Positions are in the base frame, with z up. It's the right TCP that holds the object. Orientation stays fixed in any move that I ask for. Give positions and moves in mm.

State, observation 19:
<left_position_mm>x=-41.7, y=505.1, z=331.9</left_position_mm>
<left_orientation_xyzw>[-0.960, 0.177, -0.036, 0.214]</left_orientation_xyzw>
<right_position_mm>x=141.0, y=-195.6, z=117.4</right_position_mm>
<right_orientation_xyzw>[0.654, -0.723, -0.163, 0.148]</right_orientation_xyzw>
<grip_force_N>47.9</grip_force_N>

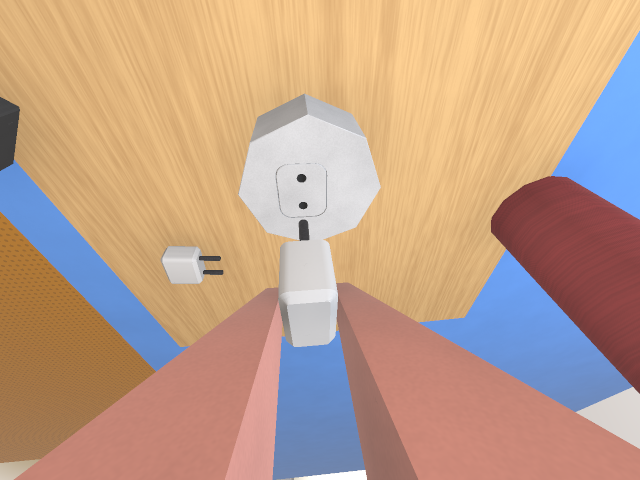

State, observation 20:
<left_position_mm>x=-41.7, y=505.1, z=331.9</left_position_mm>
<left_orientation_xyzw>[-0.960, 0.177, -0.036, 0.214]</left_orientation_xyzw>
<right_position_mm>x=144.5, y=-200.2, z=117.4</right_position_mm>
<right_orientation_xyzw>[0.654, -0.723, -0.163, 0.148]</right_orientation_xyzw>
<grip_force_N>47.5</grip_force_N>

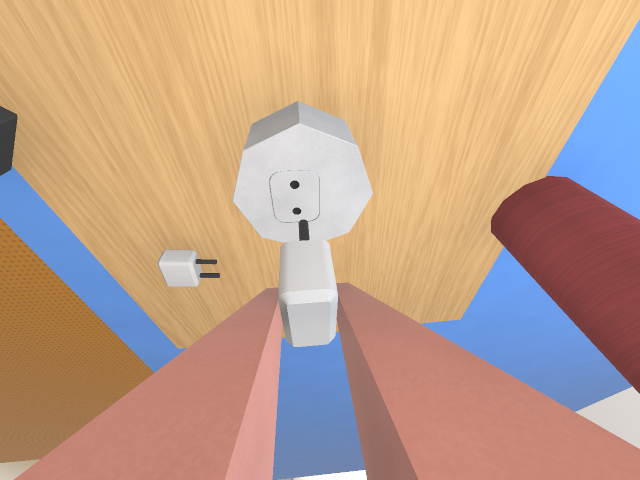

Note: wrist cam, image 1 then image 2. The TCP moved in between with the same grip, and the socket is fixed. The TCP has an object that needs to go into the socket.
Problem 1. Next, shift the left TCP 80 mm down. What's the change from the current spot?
x=0.0, y=0.0, z=-80.0
